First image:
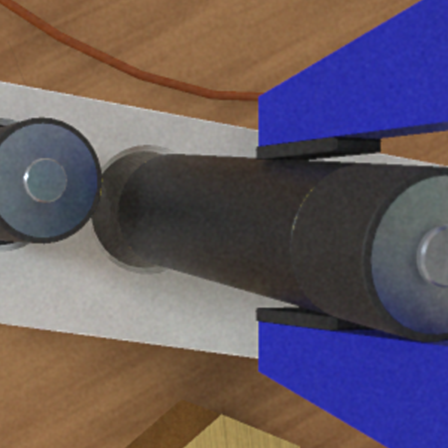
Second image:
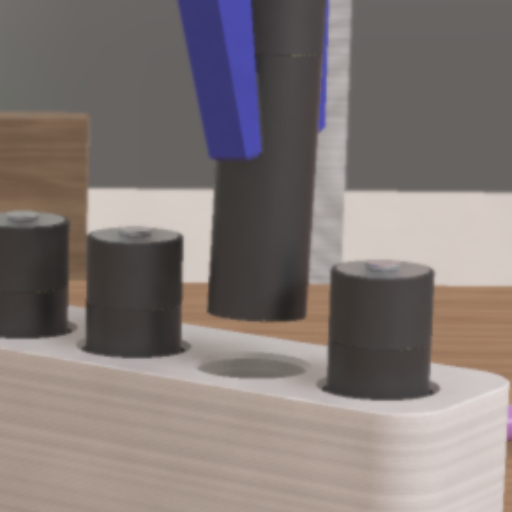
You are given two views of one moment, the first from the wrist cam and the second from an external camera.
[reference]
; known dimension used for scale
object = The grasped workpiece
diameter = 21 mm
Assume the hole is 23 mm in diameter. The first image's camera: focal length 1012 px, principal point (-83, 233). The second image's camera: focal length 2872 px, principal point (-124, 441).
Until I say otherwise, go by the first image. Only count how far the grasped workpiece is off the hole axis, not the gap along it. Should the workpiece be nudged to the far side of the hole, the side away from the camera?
Yes
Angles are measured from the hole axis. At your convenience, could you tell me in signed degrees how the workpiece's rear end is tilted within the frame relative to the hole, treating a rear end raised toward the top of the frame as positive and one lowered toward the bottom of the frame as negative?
-5°
